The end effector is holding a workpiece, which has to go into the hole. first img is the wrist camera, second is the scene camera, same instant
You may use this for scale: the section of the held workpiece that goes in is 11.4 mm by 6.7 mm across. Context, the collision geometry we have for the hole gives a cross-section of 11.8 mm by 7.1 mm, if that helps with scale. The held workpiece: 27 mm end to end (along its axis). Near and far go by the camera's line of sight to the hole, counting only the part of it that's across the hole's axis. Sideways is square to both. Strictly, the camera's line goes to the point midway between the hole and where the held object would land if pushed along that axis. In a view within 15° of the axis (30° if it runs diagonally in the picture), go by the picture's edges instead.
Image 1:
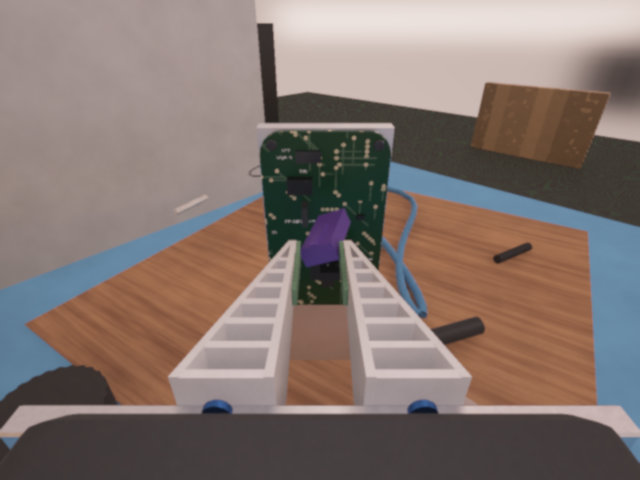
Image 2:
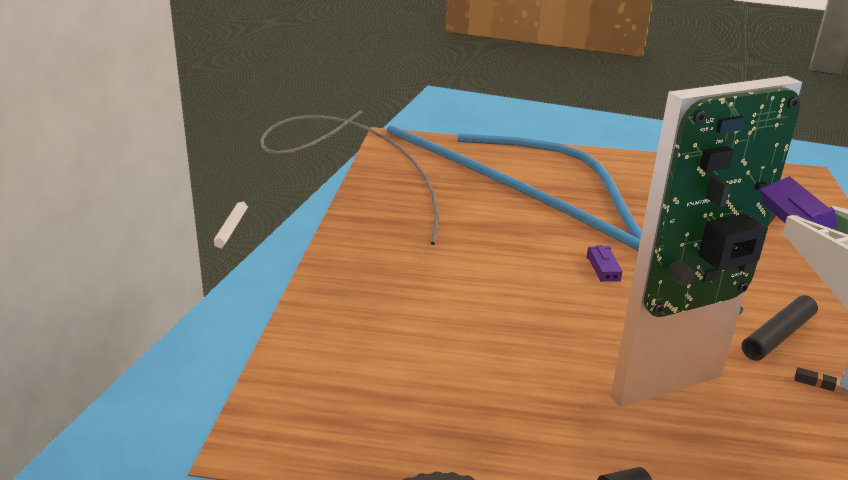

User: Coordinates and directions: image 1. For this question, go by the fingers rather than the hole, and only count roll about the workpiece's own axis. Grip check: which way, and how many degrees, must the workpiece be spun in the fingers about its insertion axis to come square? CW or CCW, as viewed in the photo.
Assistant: CW 24.9°
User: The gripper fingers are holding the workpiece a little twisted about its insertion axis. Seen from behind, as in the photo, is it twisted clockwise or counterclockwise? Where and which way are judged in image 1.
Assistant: Counterclockwise
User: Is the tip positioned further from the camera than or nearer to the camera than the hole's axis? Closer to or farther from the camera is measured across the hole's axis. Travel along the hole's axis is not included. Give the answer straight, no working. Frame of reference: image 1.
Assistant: Nearer
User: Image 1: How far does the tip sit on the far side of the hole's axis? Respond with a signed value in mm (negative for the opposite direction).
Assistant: -28.7
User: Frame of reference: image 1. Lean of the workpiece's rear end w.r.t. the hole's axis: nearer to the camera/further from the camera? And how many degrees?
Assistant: 0.0°
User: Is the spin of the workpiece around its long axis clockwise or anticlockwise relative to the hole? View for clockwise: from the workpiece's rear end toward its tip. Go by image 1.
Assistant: Anticlockwise
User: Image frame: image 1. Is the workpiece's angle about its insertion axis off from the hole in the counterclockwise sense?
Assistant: Yes.
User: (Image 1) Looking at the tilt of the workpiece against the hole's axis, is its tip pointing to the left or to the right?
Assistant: Right
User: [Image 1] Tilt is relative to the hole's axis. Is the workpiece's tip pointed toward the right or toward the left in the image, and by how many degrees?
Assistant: Toward the right, 14.2°
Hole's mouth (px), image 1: (332, 266)
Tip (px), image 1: (334, 218)
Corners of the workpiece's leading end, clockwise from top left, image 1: (318, 215), (344, 207), (350, 221), (325, 229)
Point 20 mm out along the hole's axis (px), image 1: (333, 294)
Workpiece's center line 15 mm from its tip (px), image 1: (326, 237)
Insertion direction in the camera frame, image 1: [0.00, -0.52, 0.85]
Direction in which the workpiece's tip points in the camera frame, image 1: [0.24, -0.52, 0.82]
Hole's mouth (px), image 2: (743, 248)
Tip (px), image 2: (775, 189)
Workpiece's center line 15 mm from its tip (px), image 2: (798, 209)
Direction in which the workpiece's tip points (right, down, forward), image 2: [-0.17, -0.51, 0.84]
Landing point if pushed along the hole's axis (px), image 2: (761, 181)
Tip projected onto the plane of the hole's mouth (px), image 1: (334, 210)
